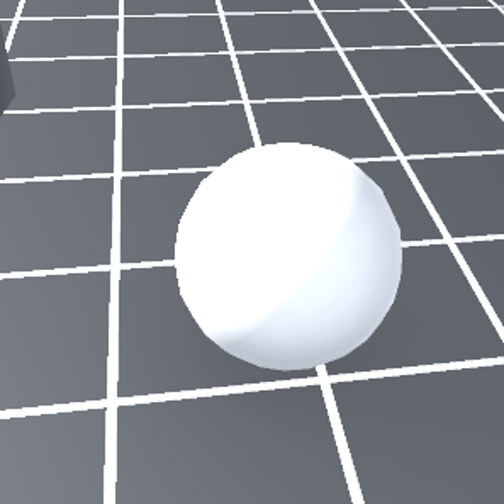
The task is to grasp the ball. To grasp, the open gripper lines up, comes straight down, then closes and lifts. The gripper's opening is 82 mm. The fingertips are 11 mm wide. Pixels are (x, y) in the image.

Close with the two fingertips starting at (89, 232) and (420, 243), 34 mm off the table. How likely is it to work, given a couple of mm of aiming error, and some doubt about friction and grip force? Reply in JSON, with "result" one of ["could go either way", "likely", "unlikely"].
{"result": "likely"}
